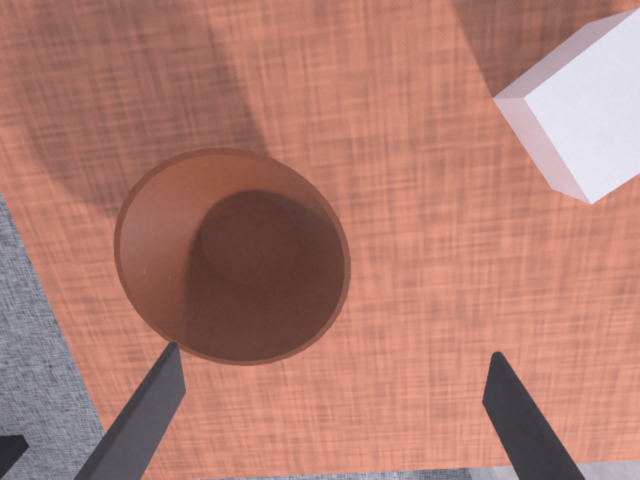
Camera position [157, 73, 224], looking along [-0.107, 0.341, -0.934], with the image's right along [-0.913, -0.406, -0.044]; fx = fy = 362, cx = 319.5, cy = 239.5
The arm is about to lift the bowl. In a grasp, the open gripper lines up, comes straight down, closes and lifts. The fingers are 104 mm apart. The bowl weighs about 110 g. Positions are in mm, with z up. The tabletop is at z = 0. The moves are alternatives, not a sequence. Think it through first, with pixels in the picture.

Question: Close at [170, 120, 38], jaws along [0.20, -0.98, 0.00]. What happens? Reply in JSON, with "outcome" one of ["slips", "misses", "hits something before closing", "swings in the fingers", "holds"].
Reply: Open fingertips: [260, 268] and [296, 71]
Their height above the table: 38 mm
Way in: clear.
The fingers overlap it by 9 mm from their tips.
Width at the pads: 14 mm
Once gripped, the pads press on it about 20° from head-on.
Weight: about 110 g
Center of mass: [243, 250], 60 mm horizontally from the middle of where it's gripped
That's more twist than the pads can resist.
Answer: {"outcome": "swings in the fingers"}

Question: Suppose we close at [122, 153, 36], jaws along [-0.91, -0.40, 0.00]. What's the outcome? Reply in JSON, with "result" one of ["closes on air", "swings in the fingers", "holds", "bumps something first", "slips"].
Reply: Open fingertips: [243, 264] and [426, 267]
Their height above the table: 36 mm
Way in: clear.
The fingers overlap it by 11 mm from their tips.
Width at the pads: 11 mm
Once gripped, the pads press on it about 15° from head-on.
Weight: about 110 g
Center of mass: [243, 250], 60 mm horizontally from the middle of where it's gripped
That's more twist than the pads can resist.
Answer: {"result": "swings in the fingers"}
